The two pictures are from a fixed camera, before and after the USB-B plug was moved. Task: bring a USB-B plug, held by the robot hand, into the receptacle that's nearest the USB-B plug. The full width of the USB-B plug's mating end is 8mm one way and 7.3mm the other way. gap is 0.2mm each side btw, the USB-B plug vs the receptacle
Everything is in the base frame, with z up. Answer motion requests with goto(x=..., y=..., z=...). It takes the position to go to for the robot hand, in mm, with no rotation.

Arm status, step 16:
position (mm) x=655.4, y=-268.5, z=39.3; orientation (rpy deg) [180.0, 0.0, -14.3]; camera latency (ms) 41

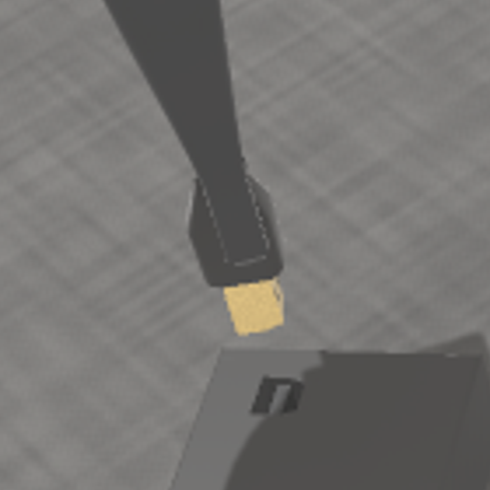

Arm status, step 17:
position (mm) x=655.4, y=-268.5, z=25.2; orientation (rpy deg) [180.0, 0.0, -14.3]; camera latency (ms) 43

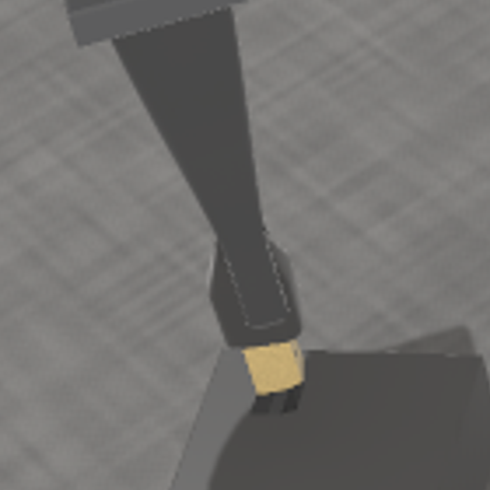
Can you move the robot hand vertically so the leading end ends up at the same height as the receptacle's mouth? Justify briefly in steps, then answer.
Now at x=655.4, y=-268.5, z=25.2
Move by x=0.0, y=0.0, z=-4.3
x: 655.4 + 0.0 = 655.4
y: -268.5 + 0.0 = -268.5
z: 25.2 - 4.3 = 20.9
Answer: goto(x=655.4, y=-268.5, z=20.9)
